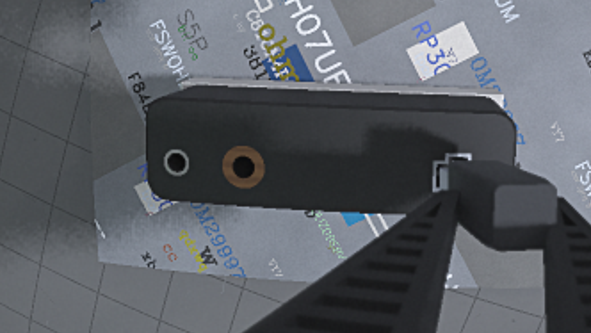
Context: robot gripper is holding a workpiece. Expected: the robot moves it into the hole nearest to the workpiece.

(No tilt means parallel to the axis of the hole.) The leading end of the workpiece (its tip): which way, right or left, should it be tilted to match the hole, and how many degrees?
Right, 9°
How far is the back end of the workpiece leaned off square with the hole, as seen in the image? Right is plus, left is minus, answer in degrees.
9°
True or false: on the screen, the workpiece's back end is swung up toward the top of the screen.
True
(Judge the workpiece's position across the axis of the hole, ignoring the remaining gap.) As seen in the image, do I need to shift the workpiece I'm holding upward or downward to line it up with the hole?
downward
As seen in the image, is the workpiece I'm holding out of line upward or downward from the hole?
upward
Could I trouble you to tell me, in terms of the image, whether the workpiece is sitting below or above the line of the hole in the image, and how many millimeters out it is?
Above, 1.0 mm
